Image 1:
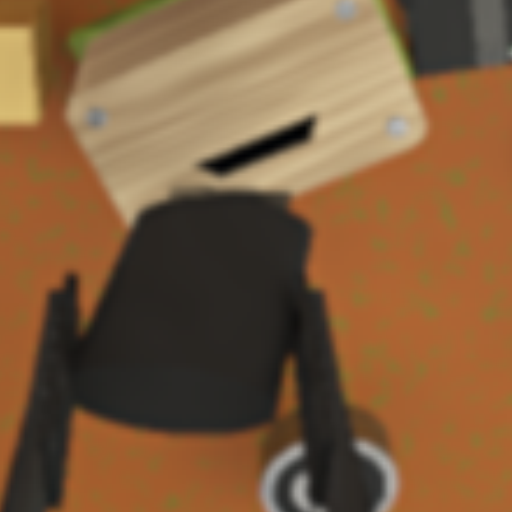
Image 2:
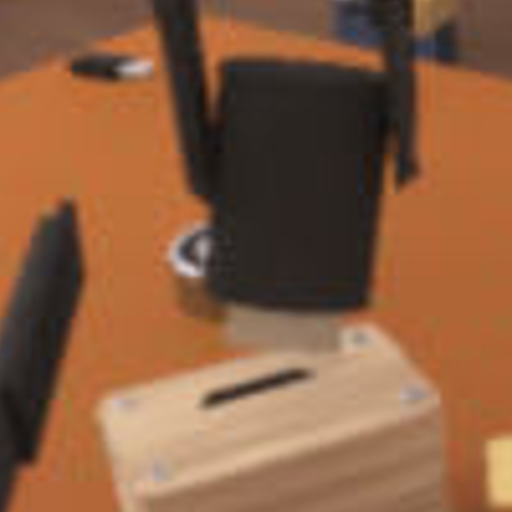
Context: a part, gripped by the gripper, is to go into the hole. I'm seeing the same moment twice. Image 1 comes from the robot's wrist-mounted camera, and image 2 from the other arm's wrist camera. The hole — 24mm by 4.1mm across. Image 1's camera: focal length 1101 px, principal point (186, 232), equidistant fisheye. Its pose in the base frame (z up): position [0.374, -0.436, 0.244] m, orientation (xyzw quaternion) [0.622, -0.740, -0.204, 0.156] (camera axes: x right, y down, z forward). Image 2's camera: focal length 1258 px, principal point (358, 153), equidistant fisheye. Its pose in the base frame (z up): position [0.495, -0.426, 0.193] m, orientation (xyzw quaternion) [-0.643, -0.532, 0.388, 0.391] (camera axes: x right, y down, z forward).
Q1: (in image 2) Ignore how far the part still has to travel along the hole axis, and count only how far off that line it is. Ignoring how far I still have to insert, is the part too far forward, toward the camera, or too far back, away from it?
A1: It's too far back.

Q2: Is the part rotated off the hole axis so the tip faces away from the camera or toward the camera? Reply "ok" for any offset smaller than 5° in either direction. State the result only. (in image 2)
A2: ok

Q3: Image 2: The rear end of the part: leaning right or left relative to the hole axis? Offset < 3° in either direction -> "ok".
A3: Right

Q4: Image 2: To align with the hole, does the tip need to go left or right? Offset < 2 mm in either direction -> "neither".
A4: Left

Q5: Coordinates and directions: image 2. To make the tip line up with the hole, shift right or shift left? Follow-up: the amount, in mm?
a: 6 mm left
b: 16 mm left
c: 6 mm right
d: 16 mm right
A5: a

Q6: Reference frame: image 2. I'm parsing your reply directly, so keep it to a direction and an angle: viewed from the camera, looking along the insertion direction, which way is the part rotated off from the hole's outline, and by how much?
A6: clockwise 23°

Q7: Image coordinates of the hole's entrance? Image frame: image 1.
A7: (260, 149)

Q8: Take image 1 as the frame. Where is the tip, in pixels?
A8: (233, 196)

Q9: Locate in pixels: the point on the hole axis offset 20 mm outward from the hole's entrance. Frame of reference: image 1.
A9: (265, 198)

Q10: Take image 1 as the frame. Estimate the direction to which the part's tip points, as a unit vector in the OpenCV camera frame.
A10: [0.20, -0.55, 0.81]

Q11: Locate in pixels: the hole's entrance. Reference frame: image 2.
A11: (256, 386)

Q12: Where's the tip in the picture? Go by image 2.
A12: (282, 346)

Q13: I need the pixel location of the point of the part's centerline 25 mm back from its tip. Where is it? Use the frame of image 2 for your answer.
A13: (292, 233)

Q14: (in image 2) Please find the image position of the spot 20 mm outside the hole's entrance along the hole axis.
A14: (243, 300)

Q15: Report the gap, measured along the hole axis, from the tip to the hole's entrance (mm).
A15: 4

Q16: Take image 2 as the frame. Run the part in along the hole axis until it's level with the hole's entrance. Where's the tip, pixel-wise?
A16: (285, 364)

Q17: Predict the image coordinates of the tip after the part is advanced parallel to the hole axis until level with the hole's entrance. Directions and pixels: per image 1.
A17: (232, 185)
